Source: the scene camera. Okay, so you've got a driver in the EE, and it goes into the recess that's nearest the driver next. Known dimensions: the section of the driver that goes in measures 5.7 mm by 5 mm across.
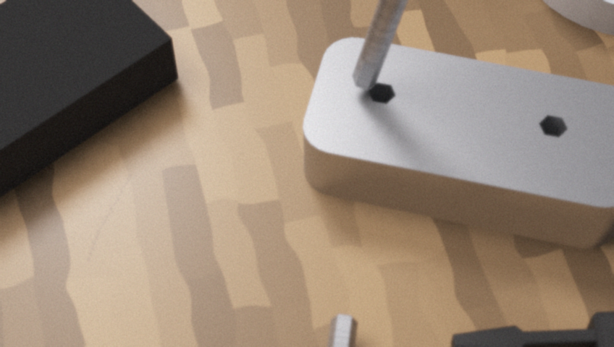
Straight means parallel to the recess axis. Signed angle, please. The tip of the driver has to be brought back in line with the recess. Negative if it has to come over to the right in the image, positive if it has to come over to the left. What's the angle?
-10°
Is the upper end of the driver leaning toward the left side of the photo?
No
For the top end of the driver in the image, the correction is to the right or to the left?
left
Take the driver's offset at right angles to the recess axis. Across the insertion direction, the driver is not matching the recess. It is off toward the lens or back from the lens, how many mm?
Back from the lens, 0.9 mm.
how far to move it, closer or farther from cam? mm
closer, 0.9 mm
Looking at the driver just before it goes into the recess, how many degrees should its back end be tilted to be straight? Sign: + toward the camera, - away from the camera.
-2°
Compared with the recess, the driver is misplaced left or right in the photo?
Left
